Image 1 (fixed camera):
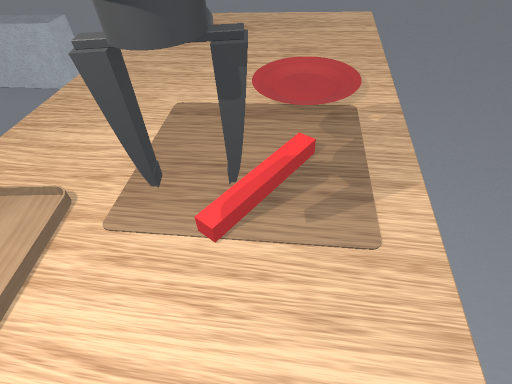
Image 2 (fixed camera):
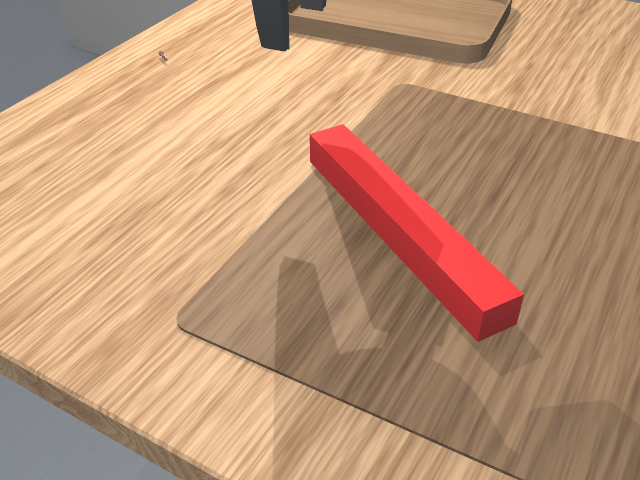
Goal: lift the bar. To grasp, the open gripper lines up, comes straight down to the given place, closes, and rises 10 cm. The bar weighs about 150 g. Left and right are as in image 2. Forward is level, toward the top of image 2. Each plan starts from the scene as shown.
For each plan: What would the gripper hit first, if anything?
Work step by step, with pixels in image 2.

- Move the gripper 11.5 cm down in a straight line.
Path of the gripper's tip: (295, 27) to (299, 164)
Height above the table: 10.9 cm to -0.6 cm
After 10.9 cm, a finger hits the table at (293, 183).
Answer: The table

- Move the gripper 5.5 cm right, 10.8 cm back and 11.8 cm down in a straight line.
Path of the gripper's tip: (295, 27) to (375, 258)
Height above the table: 10.9 cm to -0.9 cm
After 12.0 cm, a finger hits the bar at (355, 162).
Answer: The bar

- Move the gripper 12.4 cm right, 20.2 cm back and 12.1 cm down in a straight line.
Path of the gripper's tip: (295, 27) to (500, 366)
Height above the table: 10.9 cm to -1.2 cm
After 18.4 cm, a finger hits the bar at (429, 216).
Answer: The bar
